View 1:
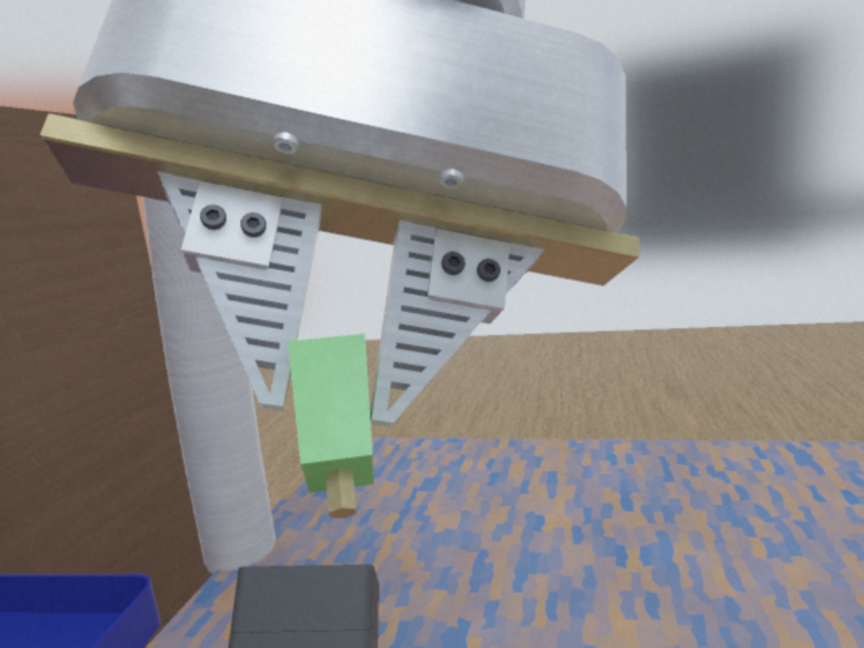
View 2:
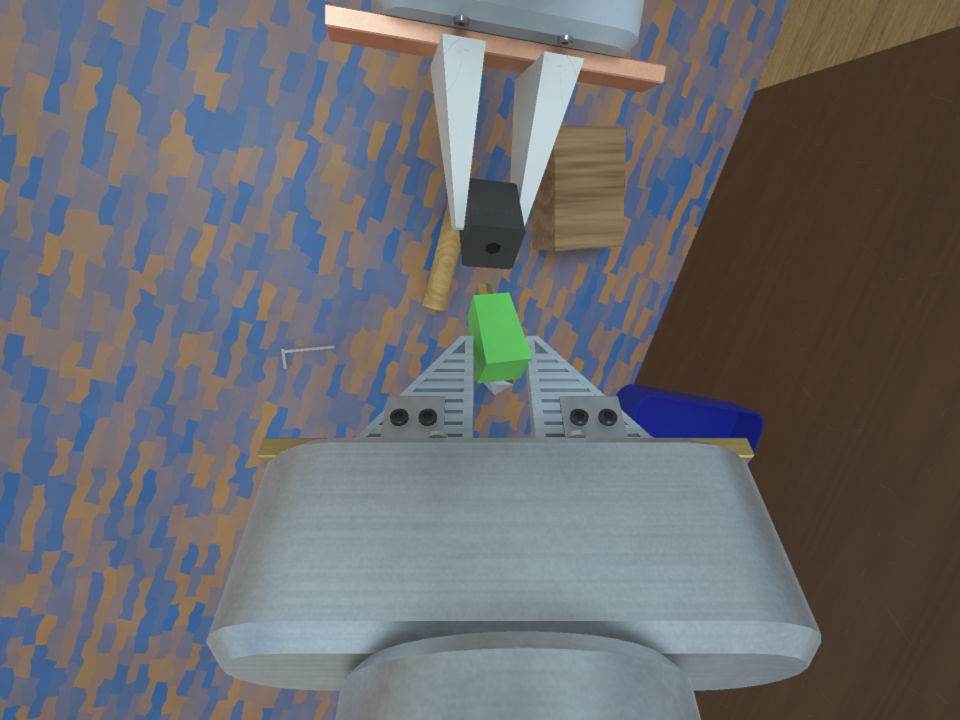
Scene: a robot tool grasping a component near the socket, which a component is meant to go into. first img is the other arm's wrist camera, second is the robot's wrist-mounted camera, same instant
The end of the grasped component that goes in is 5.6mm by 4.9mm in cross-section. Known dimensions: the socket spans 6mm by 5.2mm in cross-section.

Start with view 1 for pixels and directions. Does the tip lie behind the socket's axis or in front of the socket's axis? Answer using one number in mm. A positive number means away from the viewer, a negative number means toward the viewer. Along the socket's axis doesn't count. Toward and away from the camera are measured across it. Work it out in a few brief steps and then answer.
View 1: tip at (342, 513), socket at (314, 576)
View 2: tip at (483, 286), socket at (492, 248)
Let g be the gap along the axis, d the offset away from view 1's camera, and s the offset to the right in view 1
s ≈ 3.9 mm
In view 1 it looks 10.3 mm out along the axis: 0.99 g - 0.15 d = 10.3
In view 2 it looks 12.5 mm out along the axis: 0.72 g + 0.68 d - 0.13 s = 12.5
Solving: g = 11.5 mm, d = 7.0 mm
Answer: 7.0

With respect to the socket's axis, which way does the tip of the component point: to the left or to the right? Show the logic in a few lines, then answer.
Tip at (342, 513)
30 mm back along its center line: (331, 371)
If it were straight, that would be at (350, 362)
The difference has a component of 18.7 px to the left
At about 4.97 px/mm, that's 18.7 / 4.97 = 3.8 mm
Its rear end leans asin(3.8 / 30) = 7° that way, so its tip points to the right
Answer: Right

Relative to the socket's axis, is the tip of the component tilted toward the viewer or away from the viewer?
Toward

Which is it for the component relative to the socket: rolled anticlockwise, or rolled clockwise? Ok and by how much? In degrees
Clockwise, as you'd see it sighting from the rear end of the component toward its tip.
Anticlockwise, 2°
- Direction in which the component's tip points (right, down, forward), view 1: [0.16, 0.79, -0.59]
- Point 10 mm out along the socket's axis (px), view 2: (495, 269)
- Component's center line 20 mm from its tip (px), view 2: (495, 336)
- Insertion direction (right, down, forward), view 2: [-0.09, -0.84, 0.53]
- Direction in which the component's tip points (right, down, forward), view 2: [-0.20, -0.89, 0.40]
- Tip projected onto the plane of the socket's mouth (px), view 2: (480, 262)
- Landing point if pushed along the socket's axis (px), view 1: (339, 583)

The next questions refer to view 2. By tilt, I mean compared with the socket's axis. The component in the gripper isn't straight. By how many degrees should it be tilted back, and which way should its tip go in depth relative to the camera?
8°, tip away from the camera

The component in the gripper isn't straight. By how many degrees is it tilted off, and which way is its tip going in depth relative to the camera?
8°, tip toward the camera
